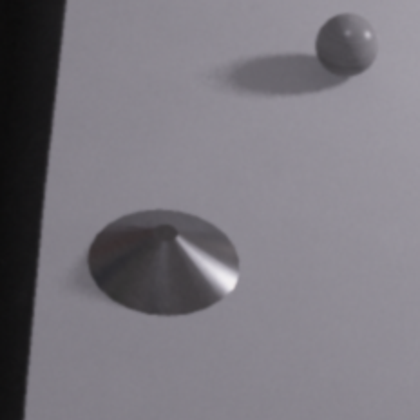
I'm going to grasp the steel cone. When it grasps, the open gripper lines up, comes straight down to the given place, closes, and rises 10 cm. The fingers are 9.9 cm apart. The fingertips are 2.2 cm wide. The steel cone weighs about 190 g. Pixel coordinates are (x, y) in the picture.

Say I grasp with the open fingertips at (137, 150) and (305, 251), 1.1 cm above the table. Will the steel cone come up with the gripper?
No
